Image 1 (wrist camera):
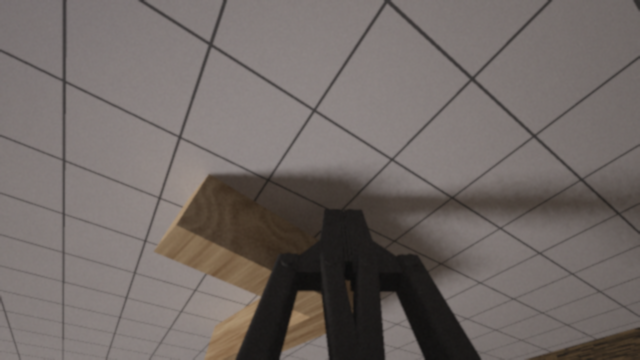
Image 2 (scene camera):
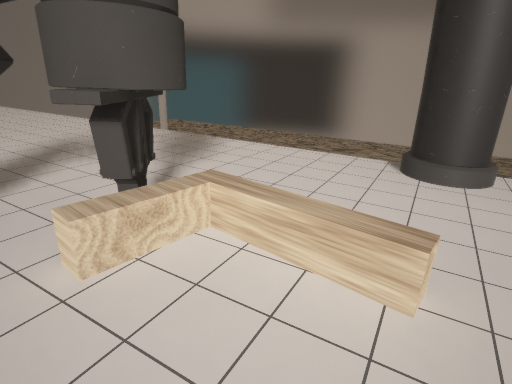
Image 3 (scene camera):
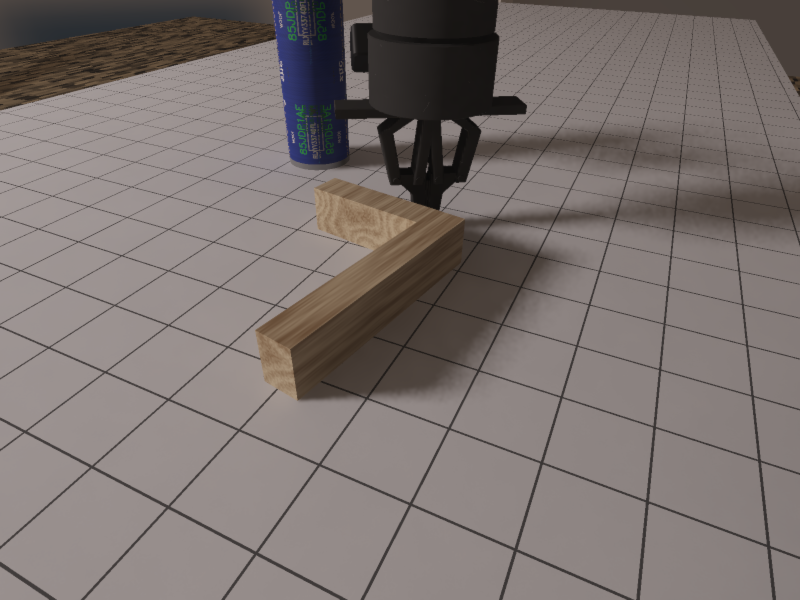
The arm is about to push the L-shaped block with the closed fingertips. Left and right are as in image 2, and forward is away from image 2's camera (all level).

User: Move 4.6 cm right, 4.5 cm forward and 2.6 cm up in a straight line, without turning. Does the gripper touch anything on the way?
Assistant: No.
